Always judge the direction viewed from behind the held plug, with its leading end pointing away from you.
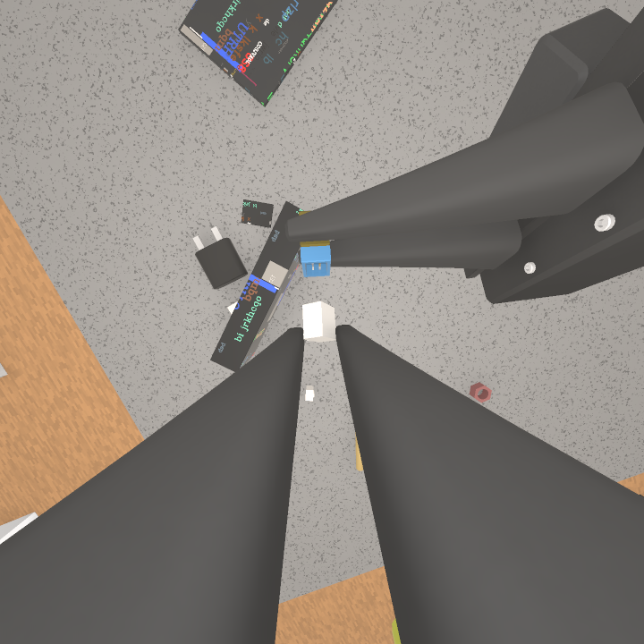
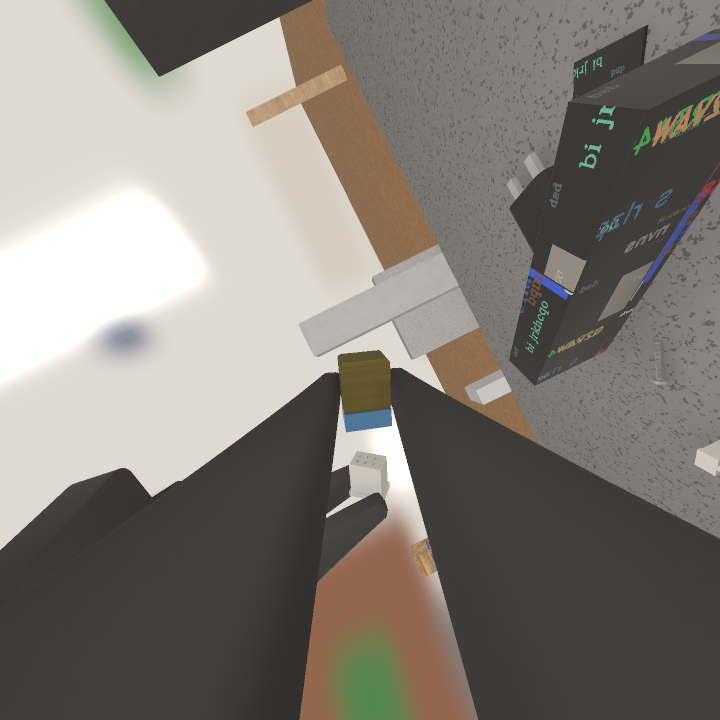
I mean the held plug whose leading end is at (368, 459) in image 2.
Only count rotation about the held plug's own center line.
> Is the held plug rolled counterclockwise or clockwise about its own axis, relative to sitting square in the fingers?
counterclockwise
